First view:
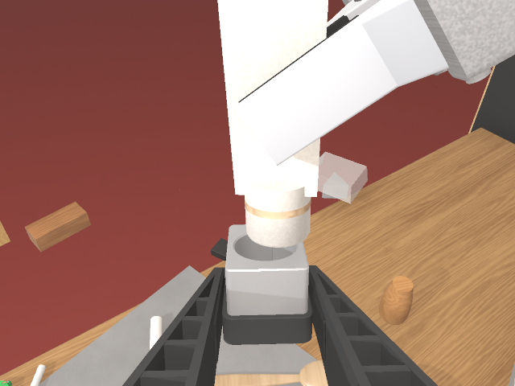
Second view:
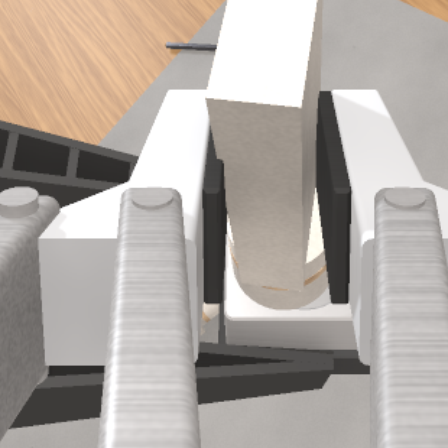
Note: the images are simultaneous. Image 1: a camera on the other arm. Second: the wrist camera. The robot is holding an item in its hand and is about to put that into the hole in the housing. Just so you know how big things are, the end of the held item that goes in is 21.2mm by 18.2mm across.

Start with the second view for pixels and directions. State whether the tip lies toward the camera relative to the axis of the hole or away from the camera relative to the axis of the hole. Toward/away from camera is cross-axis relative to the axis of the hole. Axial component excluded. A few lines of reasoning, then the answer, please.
The second view: tip at [283, 262], hole at [303, 257]
The first view: tip at [278, 231], hole at [265, 244]
Let g be the gap along the axis, d the offset away from the second view's camera, and s the offset to the right in the second view
s ≈ -3.4 mm
In the second view it looks -1.0 mm out along the axis: 0.42 g + 0.91 d + 0.02 s = -1.0
In the first view it looks 3.6 mm out along the axis: 0.88 g + 0.03 d + 0.47 s = 3.6
Solving: g = 6.0 mm, d = -3.8 mm
Final answer: toward
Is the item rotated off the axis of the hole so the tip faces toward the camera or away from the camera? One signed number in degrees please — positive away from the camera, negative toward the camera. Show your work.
If it were straight, the item would be seen about 24° from end-on
It's seen about 25° from end-on
Its rear end leans 25 - 24 = 1° away from the camera, so its tip points toward the camera
Final answer: -1
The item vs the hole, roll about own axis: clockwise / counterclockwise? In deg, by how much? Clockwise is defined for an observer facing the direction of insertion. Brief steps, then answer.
Across its tip, its midline runs from [228, 255] to [340, 269]
Matched to the hole, that would run from [227, 263] to [340, 260]
So it's rolled about 9° clockwise
Final answer: clockwise, 9°
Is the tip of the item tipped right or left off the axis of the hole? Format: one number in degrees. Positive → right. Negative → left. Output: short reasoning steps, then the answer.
Tip at [283, 262]
50 mm back along its center line: [273, 100]
If it were straight, that would be at [291, 105]
The difference has a component of 18.0 px left
At about 7.19 px/mm, that's 18.0 / 7.19 = 2.5 mm
Its rear end leans asin(2.5 / 50) = 3° that way, so its tip points right
Final answer: +3
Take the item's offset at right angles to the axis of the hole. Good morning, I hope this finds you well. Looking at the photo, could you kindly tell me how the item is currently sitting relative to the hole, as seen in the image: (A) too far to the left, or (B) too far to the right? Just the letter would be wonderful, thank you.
A
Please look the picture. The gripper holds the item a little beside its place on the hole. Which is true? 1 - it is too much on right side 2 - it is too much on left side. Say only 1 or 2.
2
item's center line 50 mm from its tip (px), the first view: [275, 50]
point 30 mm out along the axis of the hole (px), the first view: [264, 147]
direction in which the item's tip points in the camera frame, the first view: [0.03, 0.91, 0.41]
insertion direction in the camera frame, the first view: [0.02, 0.93, 0.37]
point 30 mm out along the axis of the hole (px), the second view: [309, 176]
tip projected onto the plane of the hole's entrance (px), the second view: [283, 276]
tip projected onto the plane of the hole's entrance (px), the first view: [278, 250]
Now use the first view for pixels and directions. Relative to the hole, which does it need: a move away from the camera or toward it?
away
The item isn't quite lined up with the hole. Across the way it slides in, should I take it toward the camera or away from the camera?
away
